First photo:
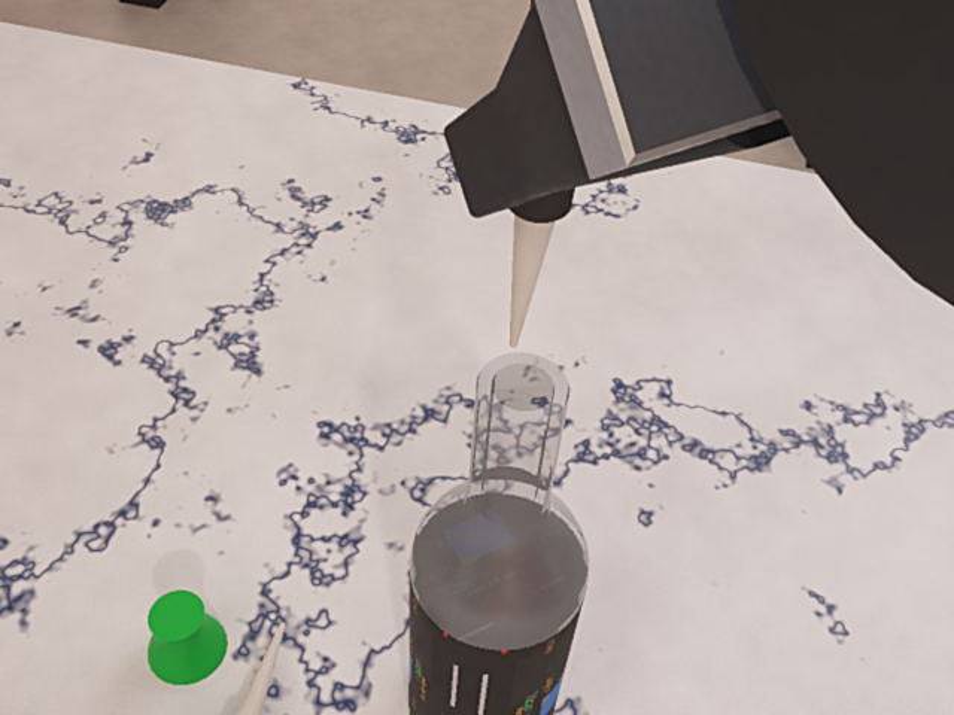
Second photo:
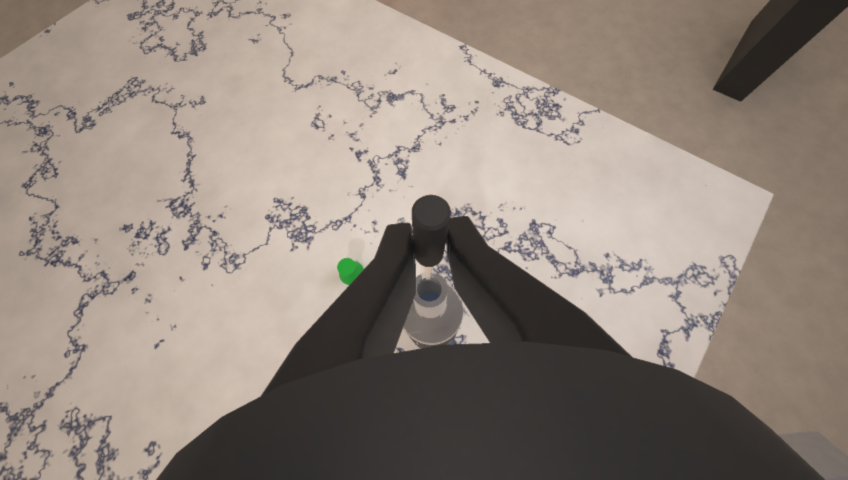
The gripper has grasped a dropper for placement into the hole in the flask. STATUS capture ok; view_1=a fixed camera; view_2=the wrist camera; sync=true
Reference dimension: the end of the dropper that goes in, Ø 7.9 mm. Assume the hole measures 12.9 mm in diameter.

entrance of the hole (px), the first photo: [523, 386]
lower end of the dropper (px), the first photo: [513, 345]
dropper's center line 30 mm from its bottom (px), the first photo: [532, 229]
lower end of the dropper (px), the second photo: [427, 275]
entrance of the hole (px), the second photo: [429, 289]
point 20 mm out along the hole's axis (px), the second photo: [428, 279]
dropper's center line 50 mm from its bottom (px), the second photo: [429, 241]
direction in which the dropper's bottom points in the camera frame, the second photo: [0.00, 0.36, 0.93]
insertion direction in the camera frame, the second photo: [0.03, 0.37, 0.93]
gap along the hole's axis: 7.4 mm
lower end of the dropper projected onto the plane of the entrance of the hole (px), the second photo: [428, 279]
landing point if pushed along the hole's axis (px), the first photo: [510, 369]
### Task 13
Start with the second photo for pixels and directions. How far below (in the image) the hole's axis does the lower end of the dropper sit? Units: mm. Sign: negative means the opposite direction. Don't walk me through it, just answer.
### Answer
-5.1
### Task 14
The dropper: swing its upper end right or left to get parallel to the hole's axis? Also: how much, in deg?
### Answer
left, 2.1 degrees
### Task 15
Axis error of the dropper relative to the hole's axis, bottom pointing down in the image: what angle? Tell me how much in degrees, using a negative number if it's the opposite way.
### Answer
-0.5
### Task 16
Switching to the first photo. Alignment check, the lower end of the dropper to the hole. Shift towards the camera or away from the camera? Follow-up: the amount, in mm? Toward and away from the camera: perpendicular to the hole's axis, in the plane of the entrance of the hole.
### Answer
towards, 4.1 mm
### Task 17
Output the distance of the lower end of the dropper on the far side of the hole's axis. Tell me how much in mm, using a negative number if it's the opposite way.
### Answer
4.1
